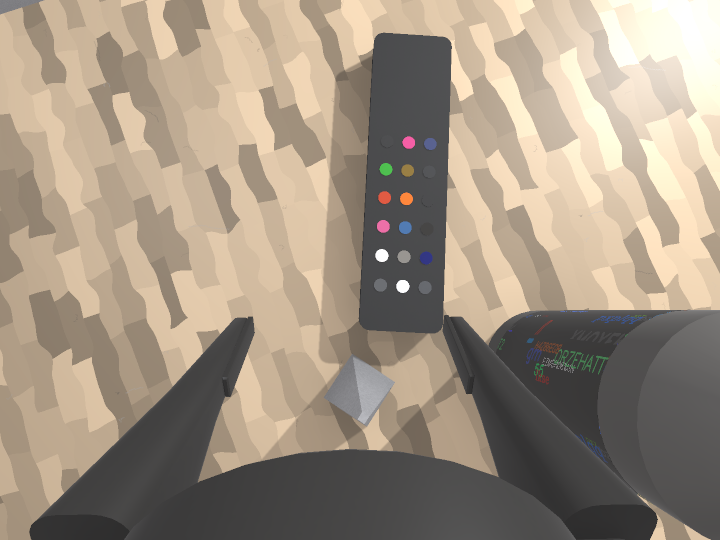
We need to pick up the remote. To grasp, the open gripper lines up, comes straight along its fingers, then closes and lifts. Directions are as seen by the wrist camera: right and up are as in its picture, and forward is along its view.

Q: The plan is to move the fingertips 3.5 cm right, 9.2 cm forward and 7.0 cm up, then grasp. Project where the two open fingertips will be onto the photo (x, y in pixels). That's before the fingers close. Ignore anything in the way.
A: (356, 180) and (471, 180)

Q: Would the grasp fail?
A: No

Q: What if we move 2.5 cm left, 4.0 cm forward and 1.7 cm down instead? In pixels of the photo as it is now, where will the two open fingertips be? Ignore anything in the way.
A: (220, 350) and (368, 349)

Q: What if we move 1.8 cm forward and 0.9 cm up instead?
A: (266, 294) and (433, 294)
